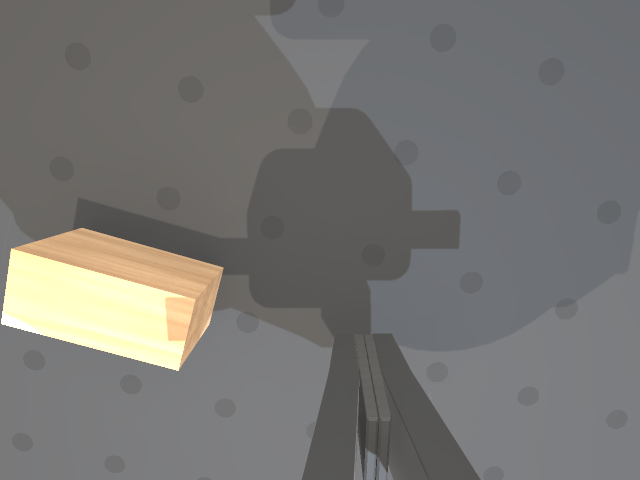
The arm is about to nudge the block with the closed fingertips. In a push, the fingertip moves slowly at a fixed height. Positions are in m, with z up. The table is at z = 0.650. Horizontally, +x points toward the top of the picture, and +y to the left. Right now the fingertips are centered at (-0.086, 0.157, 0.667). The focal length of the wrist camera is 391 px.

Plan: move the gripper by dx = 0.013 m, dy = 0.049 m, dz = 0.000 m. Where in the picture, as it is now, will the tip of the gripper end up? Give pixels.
(188, 321)

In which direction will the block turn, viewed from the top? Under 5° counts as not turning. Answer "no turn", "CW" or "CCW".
no turn
